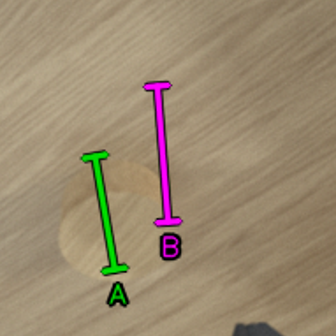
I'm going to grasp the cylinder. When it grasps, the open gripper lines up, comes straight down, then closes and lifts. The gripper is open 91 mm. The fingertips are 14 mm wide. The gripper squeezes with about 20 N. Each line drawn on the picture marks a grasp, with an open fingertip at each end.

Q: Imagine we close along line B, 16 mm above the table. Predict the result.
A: A finger hits the cylinder on the way in.
